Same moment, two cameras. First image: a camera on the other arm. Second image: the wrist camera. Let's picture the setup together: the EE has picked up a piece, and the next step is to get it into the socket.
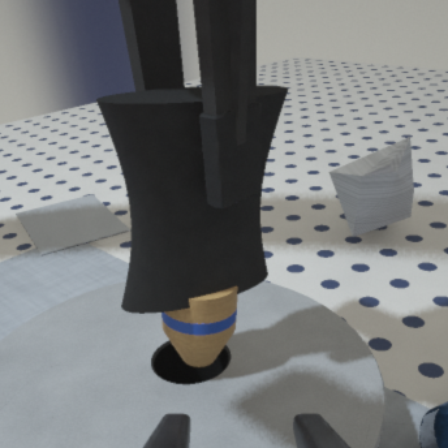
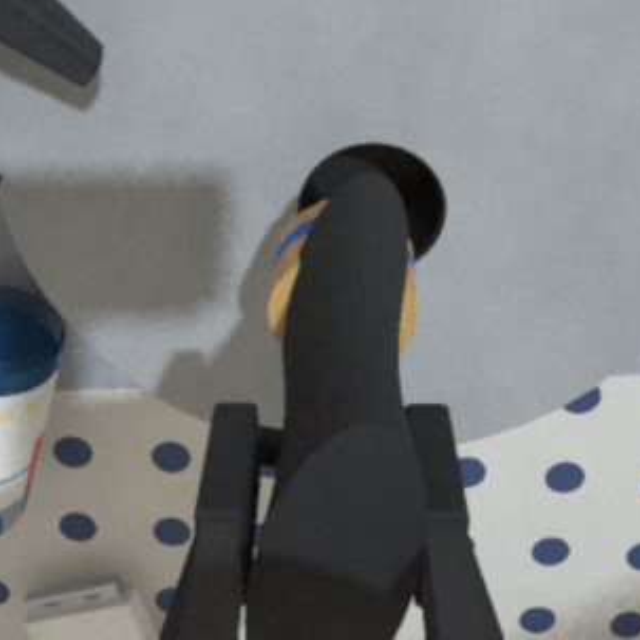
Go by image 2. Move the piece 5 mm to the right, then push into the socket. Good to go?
Not yet. Tilt the piece's back end 3 degrees to the right and 5 degrees nearer to the camera, pivoting on its tip. Then make that move, and slide it straight in.
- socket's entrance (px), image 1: (190, 358)
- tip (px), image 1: (198, 357)
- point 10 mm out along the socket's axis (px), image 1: (188, 337)
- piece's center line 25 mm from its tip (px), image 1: (199, 298)
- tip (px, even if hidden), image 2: (346, 218)
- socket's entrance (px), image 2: (371, 211)
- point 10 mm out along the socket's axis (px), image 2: (373, 234)
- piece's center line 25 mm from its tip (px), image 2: (343, 292)
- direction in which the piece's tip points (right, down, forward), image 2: [0.06, -0.45, 0.89]
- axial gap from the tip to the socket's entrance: 3 mm
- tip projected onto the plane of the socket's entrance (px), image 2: (346, 211)
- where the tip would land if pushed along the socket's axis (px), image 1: (199, 363)
